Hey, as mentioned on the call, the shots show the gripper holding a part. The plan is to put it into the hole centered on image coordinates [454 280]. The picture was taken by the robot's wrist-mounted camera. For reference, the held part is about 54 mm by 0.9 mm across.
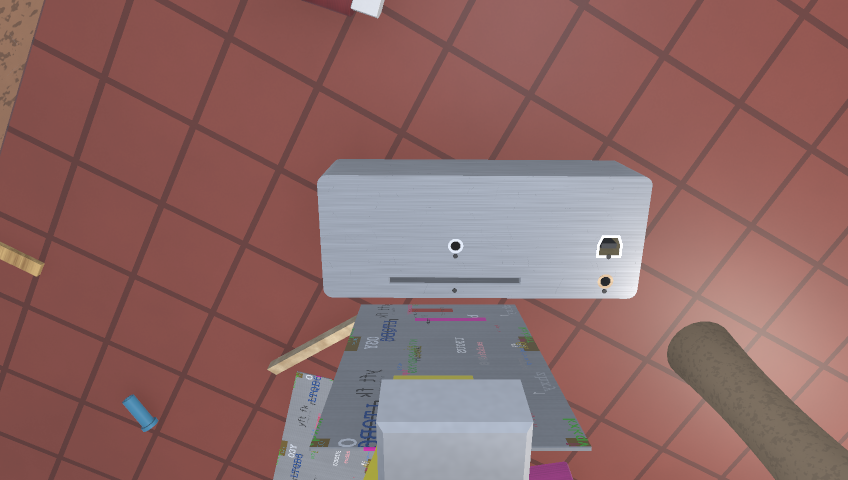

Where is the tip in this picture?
(438, 305)

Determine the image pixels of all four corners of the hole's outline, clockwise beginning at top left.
(389, 277), (519, 278), (519, 283), (390, 283)

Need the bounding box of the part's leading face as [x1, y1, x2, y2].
[365, 304, 510, 306]

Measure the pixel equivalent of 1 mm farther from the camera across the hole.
2.2

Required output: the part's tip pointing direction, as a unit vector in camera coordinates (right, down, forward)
[0.00, -0.20, 0.98]

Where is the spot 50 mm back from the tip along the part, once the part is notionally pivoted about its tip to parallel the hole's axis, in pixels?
(442, 389)

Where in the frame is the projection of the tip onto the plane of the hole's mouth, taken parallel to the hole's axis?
(435, 264)

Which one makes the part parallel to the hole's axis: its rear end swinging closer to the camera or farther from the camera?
farther

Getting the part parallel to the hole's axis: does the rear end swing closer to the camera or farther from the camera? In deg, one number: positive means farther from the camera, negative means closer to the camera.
+7.2

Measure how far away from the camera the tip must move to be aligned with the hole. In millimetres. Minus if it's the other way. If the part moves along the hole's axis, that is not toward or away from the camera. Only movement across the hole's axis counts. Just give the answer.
+8.1
